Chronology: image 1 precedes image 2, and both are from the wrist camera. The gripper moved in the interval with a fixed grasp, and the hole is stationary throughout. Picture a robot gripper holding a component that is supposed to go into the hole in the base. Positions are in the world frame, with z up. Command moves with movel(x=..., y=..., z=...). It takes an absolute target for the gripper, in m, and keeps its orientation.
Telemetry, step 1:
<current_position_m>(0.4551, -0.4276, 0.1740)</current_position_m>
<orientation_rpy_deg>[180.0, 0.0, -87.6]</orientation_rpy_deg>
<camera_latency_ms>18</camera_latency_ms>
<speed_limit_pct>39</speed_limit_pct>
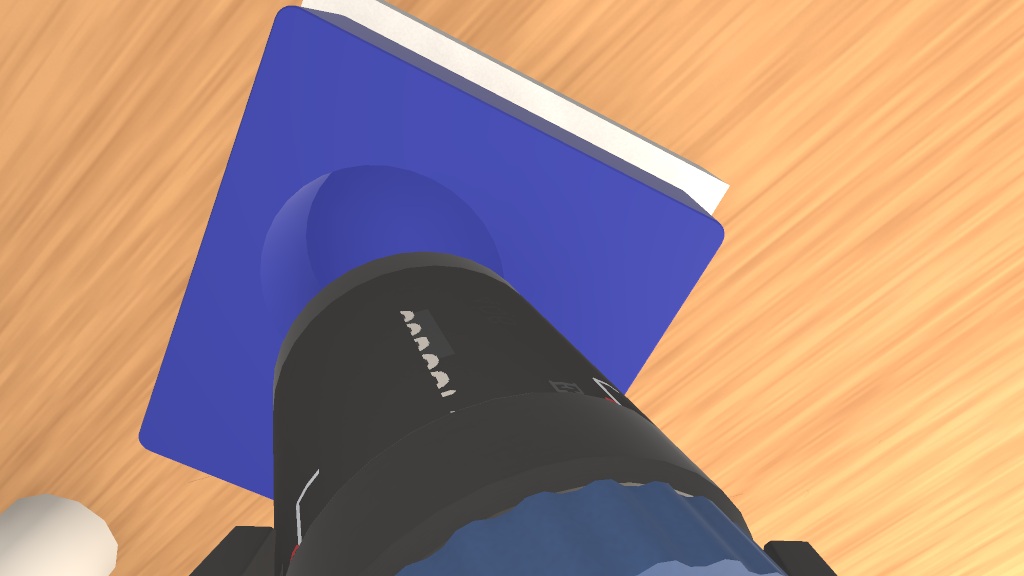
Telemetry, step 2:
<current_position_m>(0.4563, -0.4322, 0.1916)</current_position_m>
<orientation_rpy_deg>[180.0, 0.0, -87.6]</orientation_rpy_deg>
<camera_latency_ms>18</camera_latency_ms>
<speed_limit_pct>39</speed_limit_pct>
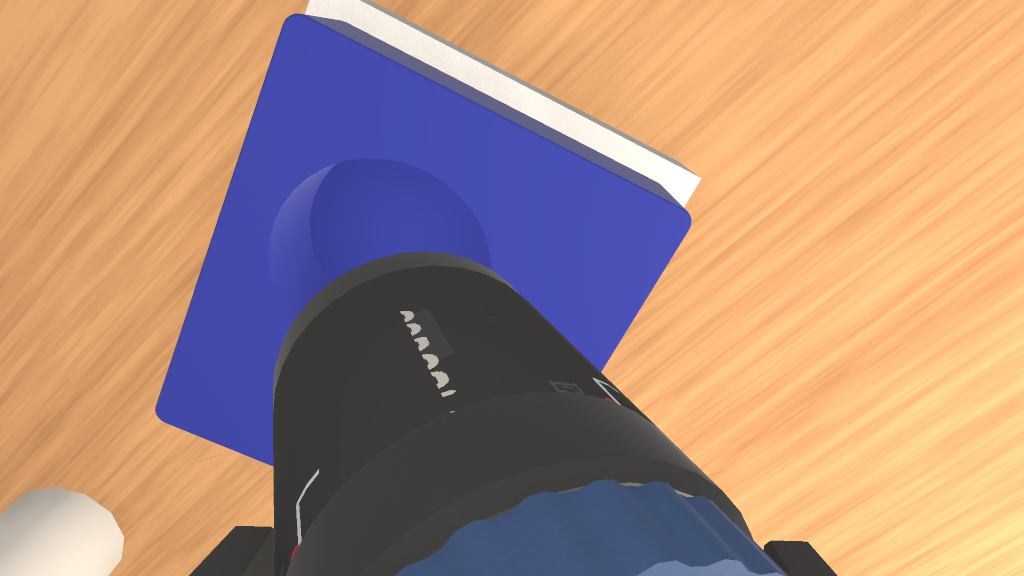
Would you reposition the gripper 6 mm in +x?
movel(x=0.4623, y=-0.4322, z=0.1916)
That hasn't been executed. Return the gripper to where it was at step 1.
movel(x=0.4551, y=-0.4276, z=0.1740)
